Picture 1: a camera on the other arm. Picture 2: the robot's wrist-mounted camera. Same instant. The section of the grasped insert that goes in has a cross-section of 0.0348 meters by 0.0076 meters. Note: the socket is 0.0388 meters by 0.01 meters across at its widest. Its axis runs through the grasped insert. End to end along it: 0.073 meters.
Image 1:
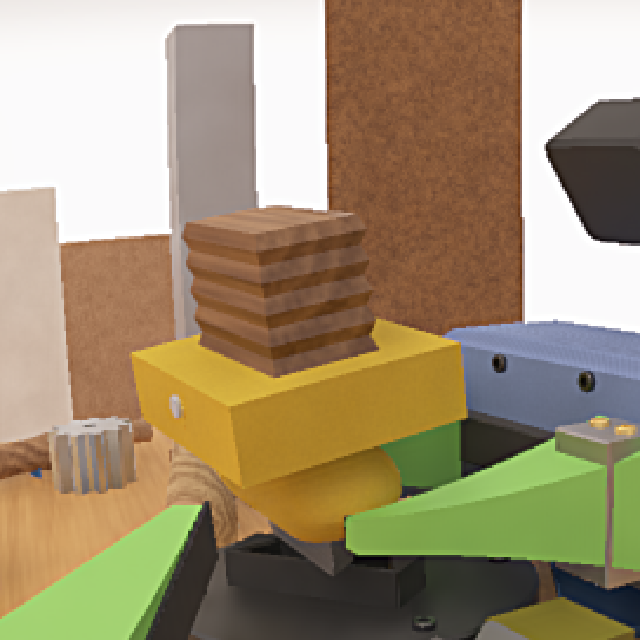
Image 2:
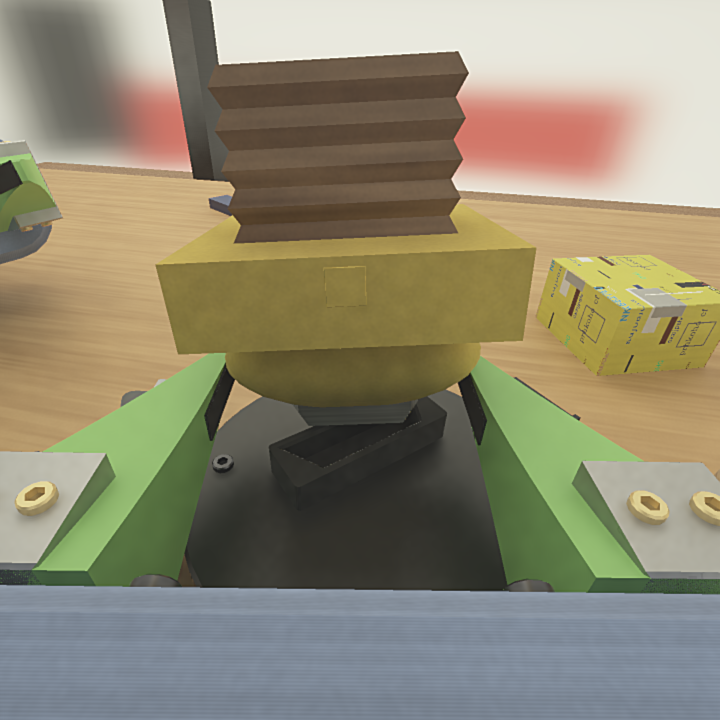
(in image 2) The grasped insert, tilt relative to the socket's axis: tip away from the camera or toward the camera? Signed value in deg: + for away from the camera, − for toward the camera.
-7
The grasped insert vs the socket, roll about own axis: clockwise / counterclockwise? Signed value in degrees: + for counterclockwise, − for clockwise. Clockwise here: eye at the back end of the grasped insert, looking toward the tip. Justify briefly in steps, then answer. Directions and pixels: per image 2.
Across its tip, its midline runs from [298, 418] to [413, 414]
Matched to the socket, that would run from [304, 438] to [400, 397]
So it's rolled about 34° clockwise
Answer: -34
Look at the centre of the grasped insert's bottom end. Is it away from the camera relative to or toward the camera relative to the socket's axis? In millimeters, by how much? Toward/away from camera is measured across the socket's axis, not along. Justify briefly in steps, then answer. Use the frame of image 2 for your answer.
Image 2: tip at [355, 416], socket at [362, 428]
Image 1: tip at [314, 549], socket at [322, 551]
Let g be the gap along the axis, d the offset away from image 2's camera, and s the offset to the right in image 2
s ≈ -1.9 mm
In image 2 it looks 2.9 mm out along the axis: 0.73 g + 0.69 d + 0.01 s = 2.9
In image 1 it looks 0.6 mm out along the axis: 0.95 g - 0.13 d + 0.29 s = 0.6
Solving: g = 1.6 mm, d = 2.6 mm
Answer: 2.6 mm away
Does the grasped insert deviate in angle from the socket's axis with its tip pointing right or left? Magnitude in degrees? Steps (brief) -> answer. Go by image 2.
Tip at [355, 416]
50 mm back along its center line: [345, 206]
If it were straight, that would be at [362, 213]
The difference has a component of 18.6 px left
At about 5.22 px/mm, that's 18.6 / 5.22 = 3.6 mm
Its back end leans asin(3.6 / 50) = 4° that way, so its tip points right
Answer: 4° right
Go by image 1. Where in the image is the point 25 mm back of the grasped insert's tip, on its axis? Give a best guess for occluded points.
[297, 442]
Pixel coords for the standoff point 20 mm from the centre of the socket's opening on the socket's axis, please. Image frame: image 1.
[316, 464]
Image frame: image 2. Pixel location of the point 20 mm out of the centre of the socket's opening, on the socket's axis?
[365, 362]
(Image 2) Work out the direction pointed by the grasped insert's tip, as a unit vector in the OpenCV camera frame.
[0.05, 0.89, 0.45]
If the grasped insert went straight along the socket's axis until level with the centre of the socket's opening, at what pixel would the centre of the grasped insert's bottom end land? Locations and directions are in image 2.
[355, 421]
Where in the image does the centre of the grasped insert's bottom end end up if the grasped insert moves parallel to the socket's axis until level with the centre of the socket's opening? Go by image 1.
[314, 555]
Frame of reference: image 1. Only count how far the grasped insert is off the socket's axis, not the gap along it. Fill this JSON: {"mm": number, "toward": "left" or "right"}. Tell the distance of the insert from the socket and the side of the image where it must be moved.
{"mm": 1.7, "toward": "right"}
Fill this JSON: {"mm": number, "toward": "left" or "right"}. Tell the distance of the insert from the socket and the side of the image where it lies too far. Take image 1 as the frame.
{"mm": 1.7, "toward": "left"}
